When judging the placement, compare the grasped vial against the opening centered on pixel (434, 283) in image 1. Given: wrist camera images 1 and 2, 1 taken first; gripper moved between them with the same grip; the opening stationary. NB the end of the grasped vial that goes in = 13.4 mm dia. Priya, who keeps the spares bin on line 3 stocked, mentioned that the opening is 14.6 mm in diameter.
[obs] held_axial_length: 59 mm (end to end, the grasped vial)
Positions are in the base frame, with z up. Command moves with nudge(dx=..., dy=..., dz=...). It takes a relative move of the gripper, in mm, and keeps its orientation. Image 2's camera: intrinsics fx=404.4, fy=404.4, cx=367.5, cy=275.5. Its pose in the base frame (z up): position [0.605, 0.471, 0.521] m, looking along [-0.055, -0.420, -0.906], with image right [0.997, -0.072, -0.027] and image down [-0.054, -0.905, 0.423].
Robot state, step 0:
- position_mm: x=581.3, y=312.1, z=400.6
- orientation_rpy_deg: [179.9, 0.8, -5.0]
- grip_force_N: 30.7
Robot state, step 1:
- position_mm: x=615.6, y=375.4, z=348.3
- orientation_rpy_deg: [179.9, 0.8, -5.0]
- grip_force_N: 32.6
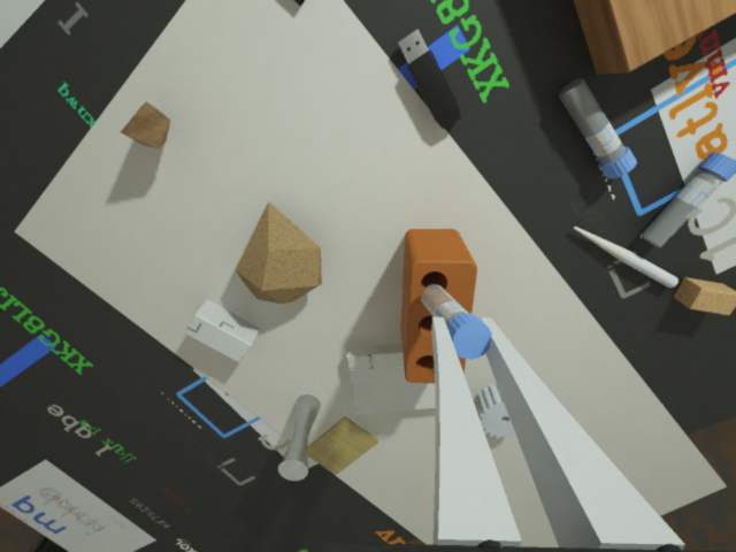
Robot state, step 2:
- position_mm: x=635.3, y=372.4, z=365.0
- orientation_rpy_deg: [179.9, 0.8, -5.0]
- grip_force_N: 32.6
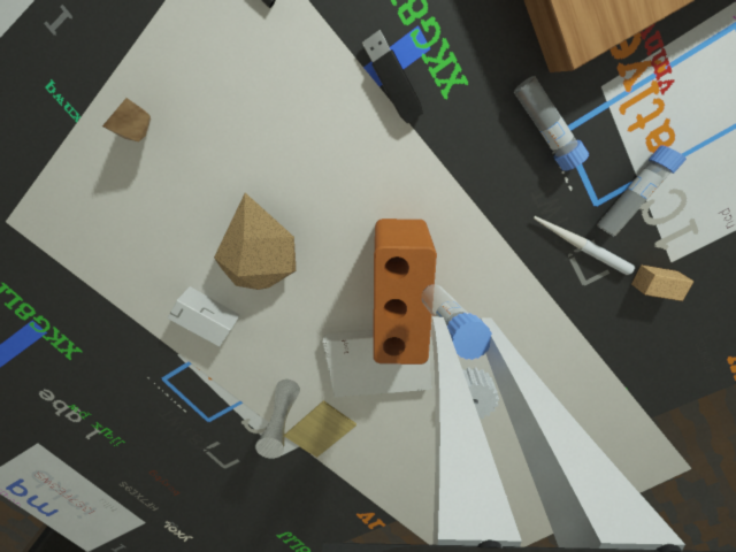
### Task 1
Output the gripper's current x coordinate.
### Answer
635.3
